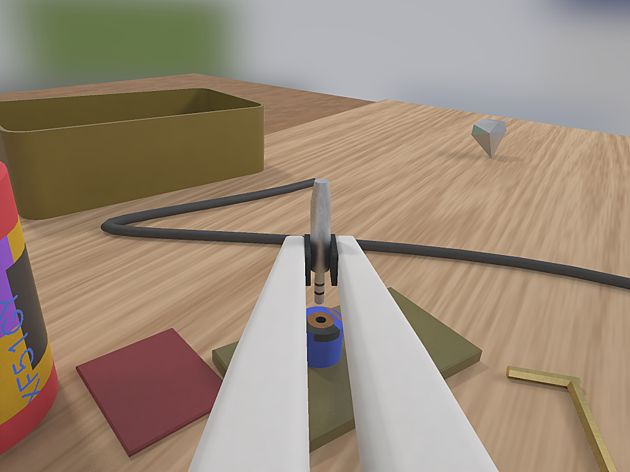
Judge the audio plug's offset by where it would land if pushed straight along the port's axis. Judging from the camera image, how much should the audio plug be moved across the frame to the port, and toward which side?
1.1 mm toward the right
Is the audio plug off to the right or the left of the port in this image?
The left
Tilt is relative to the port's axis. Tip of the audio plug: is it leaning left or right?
Right.
